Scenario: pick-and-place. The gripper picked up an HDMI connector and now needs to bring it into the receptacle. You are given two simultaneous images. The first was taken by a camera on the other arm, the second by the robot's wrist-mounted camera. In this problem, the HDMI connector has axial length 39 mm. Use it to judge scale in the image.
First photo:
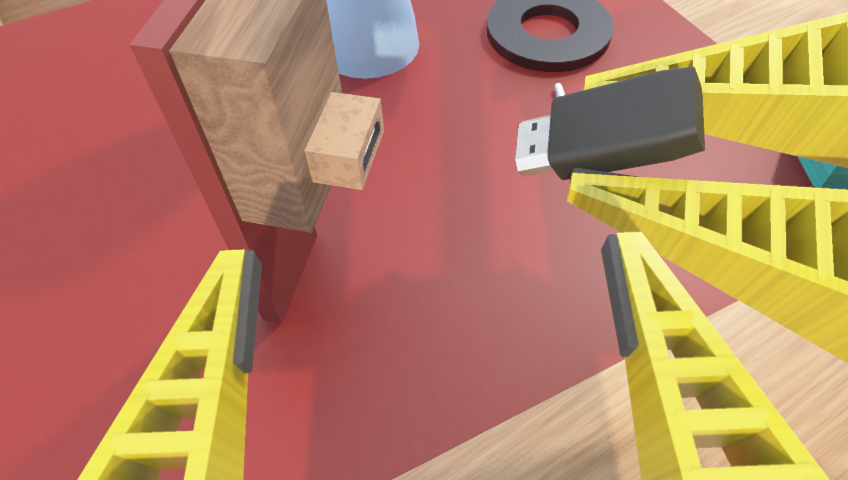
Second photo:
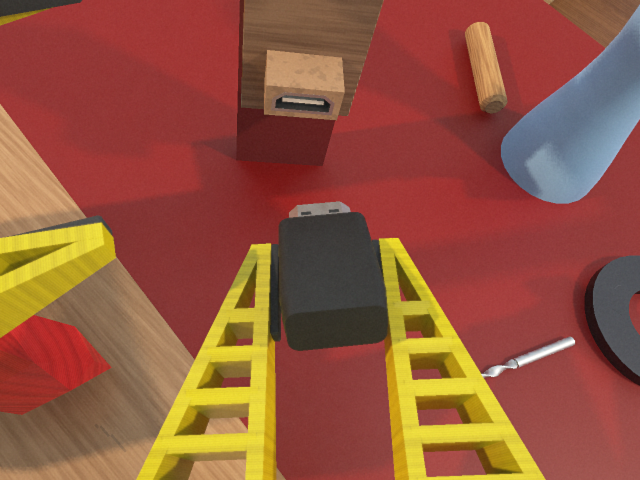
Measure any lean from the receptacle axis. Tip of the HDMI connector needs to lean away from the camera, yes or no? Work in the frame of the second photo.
No
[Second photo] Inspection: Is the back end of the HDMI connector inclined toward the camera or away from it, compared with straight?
The back end is inclined 29° toward the camera.
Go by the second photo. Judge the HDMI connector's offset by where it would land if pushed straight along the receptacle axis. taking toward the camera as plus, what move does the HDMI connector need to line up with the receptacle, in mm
-3.2 mm
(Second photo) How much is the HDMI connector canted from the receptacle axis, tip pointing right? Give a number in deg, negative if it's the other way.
-3
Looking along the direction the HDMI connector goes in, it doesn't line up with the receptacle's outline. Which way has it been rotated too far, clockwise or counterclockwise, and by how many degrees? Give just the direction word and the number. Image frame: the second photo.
counterclockwise 11
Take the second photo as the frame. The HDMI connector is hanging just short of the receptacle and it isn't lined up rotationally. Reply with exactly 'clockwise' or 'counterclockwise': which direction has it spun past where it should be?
counterclockwise
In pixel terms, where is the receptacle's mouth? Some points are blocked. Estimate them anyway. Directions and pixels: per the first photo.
(371,143)
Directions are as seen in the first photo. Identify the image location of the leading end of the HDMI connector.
(520,146)
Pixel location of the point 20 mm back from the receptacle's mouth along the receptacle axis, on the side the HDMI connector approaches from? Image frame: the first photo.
(452,155)
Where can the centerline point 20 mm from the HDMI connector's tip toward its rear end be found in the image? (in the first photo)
(605,128)
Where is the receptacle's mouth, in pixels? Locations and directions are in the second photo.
(303,103)
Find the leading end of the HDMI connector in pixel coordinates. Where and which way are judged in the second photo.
(319,211)
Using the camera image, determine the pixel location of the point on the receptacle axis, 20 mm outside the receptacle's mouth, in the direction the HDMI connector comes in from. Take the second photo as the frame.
(304,164)
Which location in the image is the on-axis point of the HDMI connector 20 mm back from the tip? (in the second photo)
(326,261)
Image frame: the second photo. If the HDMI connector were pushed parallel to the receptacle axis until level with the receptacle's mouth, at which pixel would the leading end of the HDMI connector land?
(314,94)
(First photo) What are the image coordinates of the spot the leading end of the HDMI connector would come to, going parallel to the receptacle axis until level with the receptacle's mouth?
(372,125)
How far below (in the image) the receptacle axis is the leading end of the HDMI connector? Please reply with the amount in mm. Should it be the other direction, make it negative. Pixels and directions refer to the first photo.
-4.4
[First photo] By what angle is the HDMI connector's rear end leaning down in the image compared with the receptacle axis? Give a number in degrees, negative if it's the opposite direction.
-18
